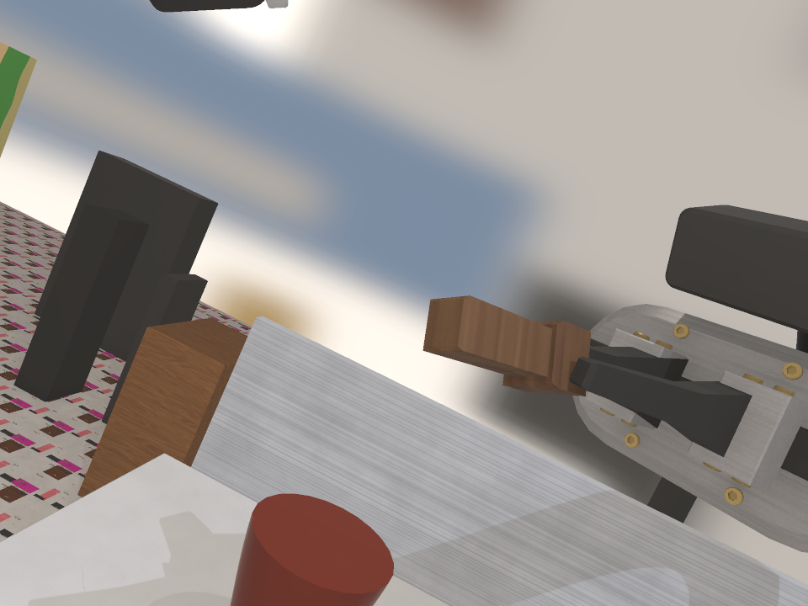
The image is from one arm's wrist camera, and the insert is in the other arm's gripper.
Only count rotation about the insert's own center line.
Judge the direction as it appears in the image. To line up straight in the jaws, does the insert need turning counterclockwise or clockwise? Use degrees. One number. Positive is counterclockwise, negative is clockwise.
-21

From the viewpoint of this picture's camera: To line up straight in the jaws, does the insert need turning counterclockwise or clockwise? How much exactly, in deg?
Clockwise, 21°
